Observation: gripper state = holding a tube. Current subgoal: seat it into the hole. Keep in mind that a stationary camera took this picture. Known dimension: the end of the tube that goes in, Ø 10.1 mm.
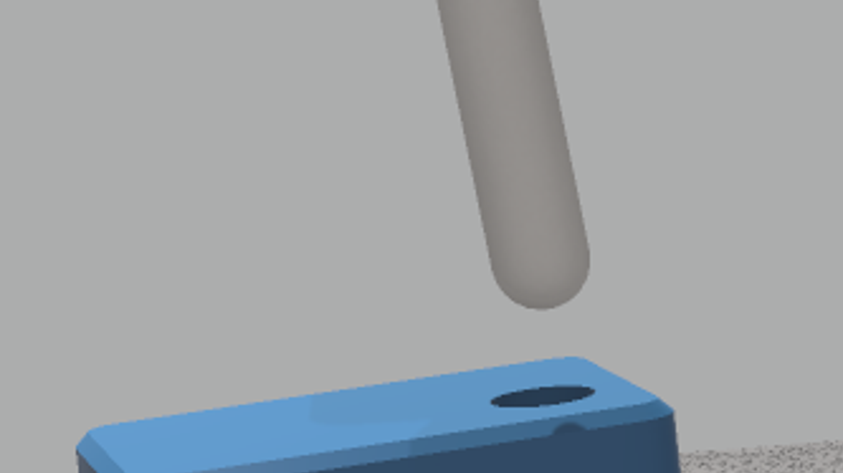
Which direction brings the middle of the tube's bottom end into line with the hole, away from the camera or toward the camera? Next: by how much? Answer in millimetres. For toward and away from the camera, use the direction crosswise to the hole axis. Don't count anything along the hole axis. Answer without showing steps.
away, 10.2 mm

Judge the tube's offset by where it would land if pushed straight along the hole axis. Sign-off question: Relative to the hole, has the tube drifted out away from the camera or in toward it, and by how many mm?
In toward the camera, 10.2 mm

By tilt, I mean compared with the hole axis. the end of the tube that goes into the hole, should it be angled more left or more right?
left

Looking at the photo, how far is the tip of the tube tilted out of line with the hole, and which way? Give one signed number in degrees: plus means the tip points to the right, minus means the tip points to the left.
5°

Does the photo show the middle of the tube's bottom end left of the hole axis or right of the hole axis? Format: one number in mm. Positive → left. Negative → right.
-1.8
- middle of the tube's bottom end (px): (550, 307)
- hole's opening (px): (542, 396)
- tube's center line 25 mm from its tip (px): (501, 65)
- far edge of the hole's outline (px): (541, 387)

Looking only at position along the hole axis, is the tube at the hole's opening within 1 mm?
no
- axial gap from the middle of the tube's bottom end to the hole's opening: 10.8 mm
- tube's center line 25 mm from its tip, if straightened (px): (522, 63)
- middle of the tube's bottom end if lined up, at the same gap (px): (531, 294)
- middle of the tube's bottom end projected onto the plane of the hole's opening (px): (562, 412)
